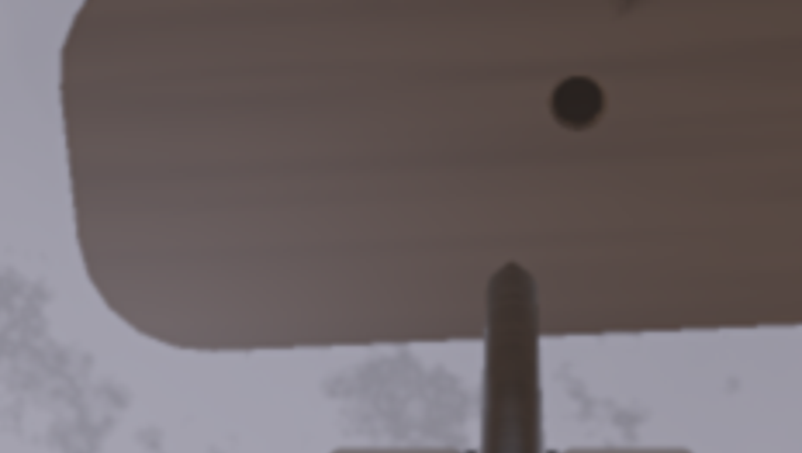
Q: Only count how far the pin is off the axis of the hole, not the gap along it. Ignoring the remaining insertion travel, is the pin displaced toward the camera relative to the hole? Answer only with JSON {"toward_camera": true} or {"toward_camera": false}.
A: {"toward_camera": false}
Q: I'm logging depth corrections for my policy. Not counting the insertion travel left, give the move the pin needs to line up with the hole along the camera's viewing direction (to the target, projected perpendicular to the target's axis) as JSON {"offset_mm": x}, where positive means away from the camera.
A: {"offset_mm": -7.5}
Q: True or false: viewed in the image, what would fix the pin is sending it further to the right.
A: True
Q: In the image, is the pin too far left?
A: Yes
